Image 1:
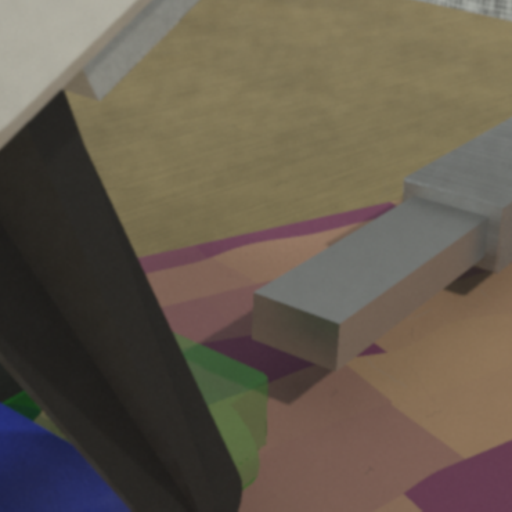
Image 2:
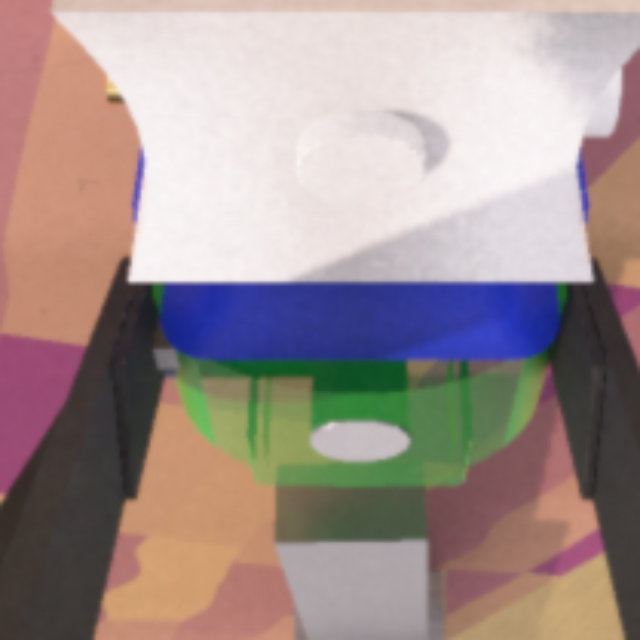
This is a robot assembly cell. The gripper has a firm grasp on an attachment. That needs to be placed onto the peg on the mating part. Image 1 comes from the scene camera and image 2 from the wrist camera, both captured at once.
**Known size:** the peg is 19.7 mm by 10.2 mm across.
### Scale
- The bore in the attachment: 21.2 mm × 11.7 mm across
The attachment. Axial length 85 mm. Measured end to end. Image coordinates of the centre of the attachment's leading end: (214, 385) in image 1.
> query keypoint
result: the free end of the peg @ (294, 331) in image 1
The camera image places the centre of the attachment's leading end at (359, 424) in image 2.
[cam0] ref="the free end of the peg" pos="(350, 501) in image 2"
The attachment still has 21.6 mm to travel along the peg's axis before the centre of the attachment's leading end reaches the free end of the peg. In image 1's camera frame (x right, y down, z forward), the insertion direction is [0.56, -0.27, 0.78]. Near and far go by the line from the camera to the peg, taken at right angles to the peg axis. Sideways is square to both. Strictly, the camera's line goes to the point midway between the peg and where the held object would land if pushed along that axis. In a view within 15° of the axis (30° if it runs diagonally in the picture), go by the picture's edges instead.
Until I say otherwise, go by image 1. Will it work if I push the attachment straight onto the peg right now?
No. Tilt the attachment's tail end 4 deg toward the camera, pivoting on its leading end. Shift the attachment 3.1 mm toward the camera. Then slide it straight on.
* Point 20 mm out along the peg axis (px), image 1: (230, 375)
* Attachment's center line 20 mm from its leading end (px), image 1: (133, 439)
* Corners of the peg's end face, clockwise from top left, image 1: (253, 292), (339, 323), (336, 371), (251, 338)
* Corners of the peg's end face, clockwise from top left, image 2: (277, 464), (424, 461), (427, 540), (274, 543)
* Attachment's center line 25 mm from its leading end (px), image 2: (359, 323)
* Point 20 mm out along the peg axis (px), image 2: (341, 447)
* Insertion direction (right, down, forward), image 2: [0.05, 0.62, 0.79]
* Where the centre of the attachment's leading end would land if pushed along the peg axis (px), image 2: (367, 484)
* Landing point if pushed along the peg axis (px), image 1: (284, 337)
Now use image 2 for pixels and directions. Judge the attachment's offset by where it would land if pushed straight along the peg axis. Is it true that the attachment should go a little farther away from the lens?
No
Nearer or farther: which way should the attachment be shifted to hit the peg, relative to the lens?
Nearer
